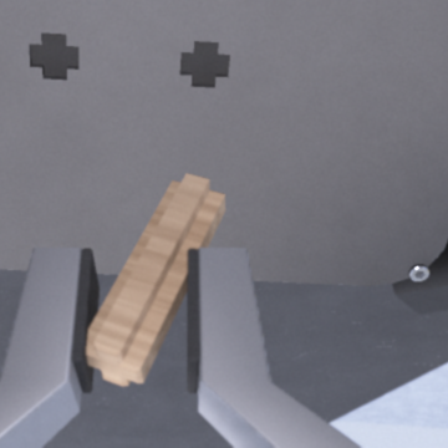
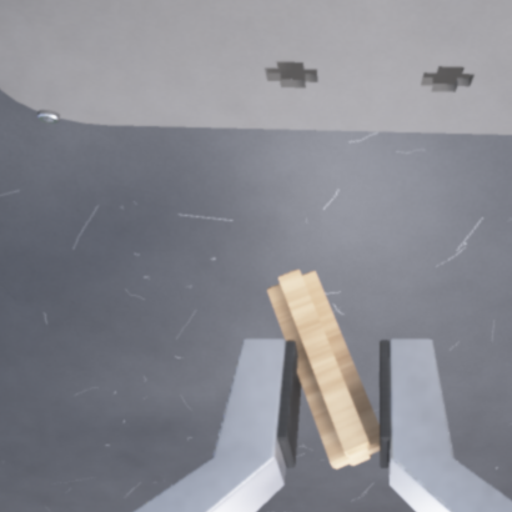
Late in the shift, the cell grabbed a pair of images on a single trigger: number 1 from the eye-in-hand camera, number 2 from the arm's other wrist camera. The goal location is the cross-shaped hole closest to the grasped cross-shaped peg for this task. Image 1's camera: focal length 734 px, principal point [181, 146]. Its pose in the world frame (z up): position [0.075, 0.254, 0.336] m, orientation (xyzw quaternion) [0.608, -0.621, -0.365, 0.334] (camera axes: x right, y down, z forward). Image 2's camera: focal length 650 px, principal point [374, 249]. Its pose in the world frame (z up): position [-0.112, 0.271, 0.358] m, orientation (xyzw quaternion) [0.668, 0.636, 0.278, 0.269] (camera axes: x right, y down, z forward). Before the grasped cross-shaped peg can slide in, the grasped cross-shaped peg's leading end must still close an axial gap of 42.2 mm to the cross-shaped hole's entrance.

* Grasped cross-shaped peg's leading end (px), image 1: [200, 193]
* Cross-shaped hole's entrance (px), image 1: [204, 64]
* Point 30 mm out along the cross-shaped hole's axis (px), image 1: [209, 133]
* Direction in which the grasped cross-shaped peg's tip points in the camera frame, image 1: [0.38, -0.66, 0.65]
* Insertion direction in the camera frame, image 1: [0.00, -0.48, 0.88]
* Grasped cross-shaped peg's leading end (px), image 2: [292, 282]
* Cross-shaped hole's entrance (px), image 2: [291, 75]
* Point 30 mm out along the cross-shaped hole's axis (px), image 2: [286, 222]
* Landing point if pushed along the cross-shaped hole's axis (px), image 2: [298, 64]
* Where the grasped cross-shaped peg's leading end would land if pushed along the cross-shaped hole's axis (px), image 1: [195, 83]
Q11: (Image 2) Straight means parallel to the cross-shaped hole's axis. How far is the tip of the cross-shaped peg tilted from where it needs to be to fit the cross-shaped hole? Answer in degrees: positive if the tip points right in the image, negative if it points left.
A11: -20.0°
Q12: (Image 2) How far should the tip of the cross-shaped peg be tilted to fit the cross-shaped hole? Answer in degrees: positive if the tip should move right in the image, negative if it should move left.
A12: +20.0°
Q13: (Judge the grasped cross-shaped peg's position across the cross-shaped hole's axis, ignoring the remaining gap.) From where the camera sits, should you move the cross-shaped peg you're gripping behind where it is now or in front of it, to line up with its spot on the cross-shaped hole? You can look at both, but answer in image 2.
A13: Behind
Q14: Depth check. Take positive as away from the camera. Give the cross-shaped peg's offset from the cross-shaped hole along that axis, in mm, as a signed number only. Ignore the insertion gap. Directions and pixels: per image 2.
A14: -4.4
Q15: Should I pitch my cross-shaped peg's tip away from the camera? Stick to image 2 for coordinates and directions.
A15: No.
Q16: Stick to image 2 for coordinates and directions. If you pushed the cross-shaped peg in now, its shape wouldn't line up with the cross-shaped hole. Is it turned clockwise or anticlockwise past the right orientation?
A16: It's turned anticlockwise past it.
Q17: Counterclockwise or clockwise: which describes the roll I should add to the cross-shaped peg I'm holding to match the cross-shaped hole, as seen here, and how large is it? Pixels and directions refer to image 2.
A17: Clockwise, 3.3°.
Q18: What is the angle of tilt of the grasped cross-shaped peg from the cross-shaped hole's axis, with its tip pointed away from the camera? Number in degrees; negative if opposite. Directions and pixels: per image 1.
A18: -15.4
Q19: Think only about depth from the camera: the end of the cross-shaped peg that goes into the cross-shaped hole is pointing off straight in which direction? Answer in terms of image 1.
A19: Toward the camera
